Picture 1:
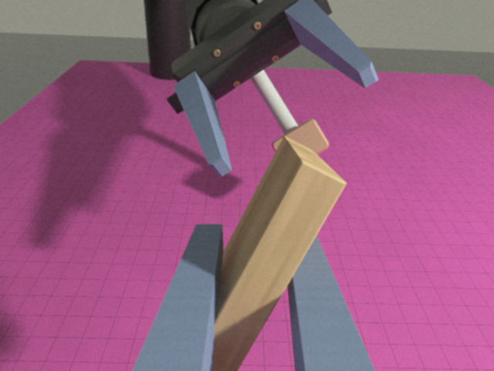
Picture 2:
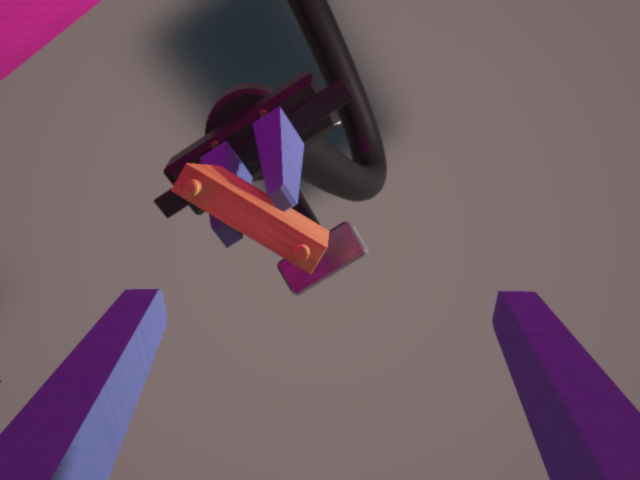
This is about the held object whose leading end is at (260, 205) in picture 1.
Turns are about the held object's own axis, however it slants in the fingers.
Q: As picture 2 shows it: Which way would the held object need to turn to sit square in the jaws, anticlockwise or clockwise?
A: clockwise

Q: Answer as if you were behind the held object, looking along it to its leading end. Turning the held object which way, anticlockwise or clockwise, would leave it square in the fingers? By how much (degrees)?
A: anticlockwise, 27°

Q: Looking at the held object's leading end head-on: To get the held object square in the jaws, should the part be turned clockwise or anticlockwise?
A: clockwise

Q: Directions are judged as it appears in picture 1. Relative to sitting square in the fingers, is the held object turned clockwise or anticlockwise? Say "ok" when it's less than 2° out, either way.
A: clockwise
